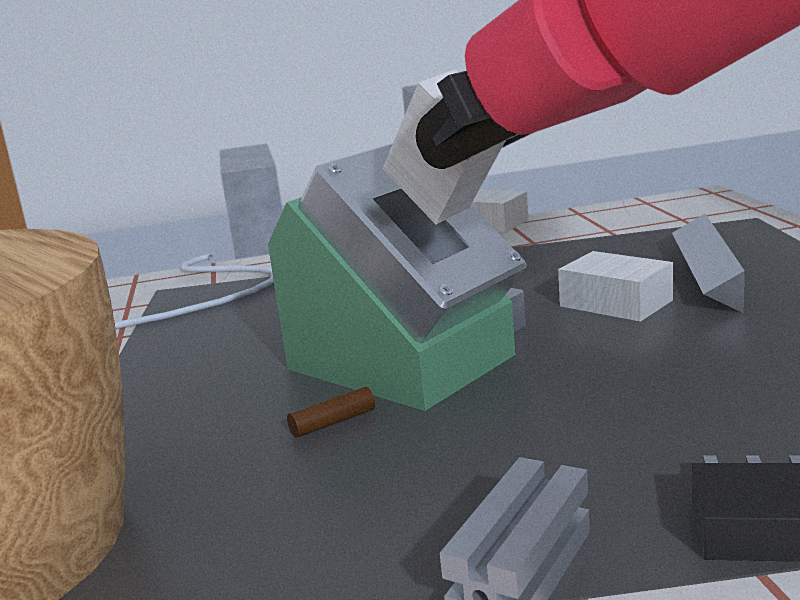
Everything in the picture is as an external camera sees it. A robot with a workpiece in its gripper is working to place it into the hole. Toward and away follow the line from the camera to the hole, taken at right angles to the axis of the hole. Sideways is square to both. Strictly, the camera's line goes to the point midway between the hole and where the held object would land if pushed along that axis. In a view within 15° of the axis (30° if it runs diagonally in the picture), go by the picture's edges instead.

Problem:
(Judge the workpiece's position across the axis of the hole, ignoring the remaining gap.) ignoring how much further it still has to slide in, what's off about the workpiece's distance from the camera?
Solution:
it's too far

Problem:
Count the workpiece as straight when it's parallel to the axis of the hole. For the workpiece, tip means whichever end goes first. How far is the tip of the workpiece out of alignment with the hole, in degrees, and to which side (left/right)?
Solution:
4 degrees, right

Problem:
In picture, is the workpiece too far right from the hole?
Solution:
No

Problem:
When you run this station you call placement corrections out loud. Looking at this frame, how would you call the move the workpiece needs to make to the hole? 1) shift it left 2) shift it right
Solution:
2

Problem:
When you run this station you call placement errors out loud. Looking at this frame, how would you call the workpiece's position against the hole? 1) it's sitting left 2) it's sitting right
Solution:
1

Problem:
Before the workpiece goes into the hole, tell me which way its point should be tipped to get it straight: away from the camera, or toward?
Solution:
Toward
